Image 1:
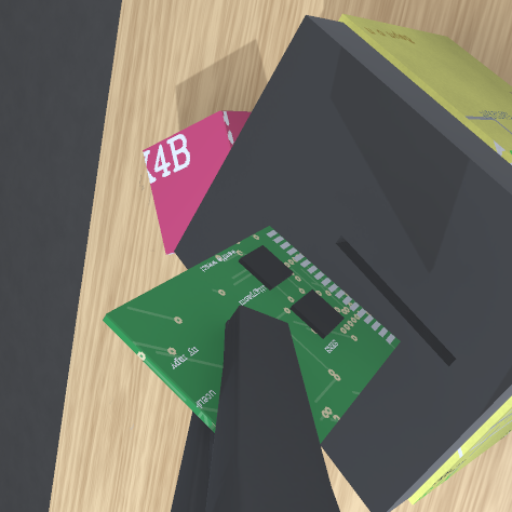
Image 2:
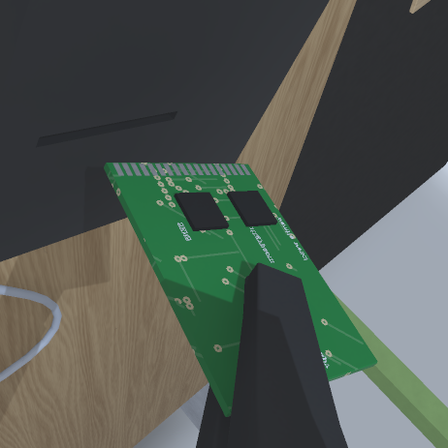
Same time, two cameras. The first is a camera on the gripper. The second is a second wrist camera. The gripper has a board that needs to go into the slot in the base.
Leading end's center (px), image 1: (331, 284)
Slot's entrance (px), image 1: (392, 297)
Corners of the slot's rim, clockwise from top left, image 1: (341, 235), (456, 358), (448, 366), (335, 243)
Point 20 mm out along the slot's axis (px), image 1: (340, 313)
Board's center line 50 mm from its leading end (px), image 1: (209, 384)
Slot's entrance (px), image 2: (114, 127)
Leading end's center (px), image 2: (181, 165)
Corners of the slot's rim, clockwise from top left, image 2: (39, 137), (177, 111), (173, 119), (35, 147)
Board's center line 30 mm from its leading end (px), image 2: (243, 271)
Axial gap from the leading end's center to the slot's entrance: 15.2 mm
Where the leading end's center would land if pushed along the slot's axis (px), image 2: (140, 122)
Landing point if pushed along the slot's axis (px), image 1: (370, 274)
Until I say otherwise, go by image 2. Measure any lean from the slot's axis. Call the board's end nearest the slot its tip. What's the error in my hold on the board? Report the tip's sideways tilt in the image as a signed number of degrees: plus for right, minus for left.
12°
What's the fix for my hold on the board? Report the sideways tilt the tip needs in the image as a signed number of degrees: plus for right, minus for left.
-12°
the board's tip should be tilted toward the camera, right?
yes
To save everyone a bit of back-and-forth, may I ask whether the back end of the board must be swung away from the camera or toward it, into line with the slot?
Away
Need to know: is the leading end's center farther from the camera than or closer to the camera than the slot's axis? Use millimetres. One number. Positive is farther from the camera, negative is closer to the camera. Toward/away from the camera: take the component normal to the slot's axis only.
+5.8
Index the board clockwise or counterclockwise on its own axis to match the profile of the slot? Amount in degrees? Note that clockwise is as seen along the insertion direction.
Counterclockwise, 1°
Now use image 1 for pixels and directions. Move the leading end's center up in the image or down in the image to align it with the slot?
Down
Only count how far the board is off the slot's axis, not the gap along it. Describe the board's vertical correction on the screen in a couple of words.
Move it down
